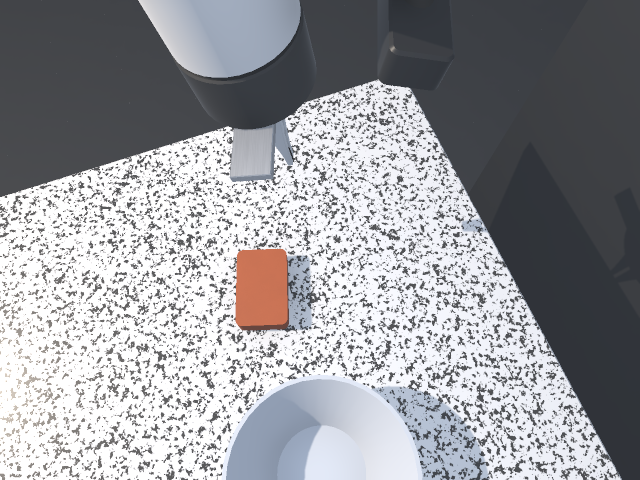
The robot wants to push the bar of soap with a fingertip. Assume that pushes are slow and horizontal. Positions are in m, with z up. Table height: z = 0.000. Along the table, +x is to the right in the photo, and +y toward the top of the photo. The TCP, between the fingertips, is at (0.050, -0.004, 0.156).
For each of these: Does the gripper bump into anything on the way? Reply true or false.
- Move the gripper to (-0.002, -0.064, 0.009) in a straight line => true
